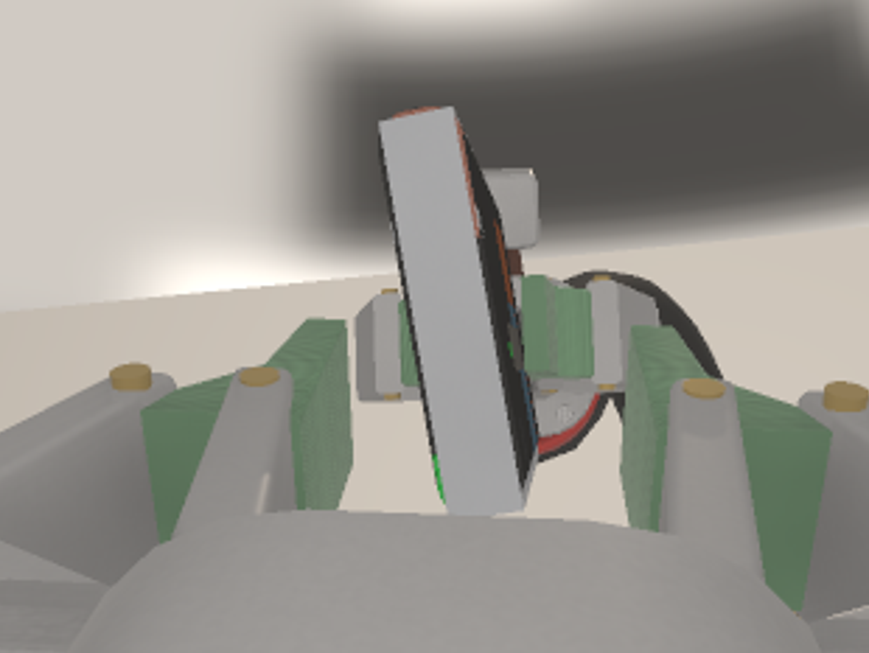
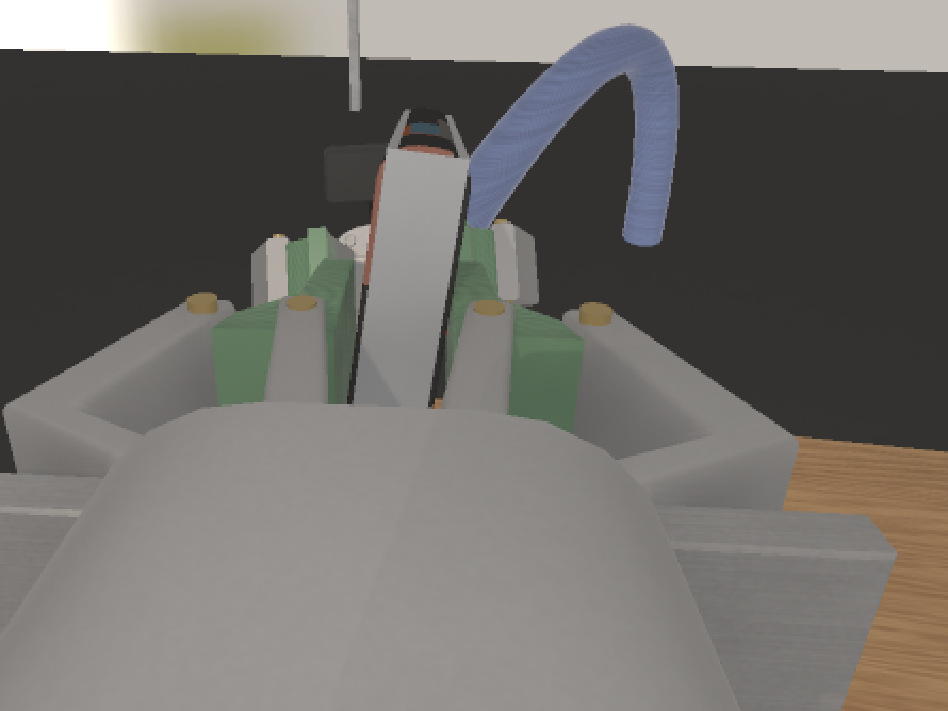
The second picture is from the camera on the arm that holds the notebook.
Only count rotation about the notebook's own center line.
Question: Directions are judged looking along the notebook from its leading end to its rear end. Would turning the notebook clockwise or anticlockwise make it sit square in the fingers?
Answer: Clockwise
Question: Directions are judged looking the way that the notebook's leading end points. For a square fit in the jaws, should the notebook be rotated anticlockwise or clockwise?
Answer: Anticlockwise
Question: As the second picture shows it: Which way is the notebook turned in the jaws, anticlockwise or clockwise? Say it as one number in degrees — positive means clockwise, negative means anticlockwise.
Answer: 7
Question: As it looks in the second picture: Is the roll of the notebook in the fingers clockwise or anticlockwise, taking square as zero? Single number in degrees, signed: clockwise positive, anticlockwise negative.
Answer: 7
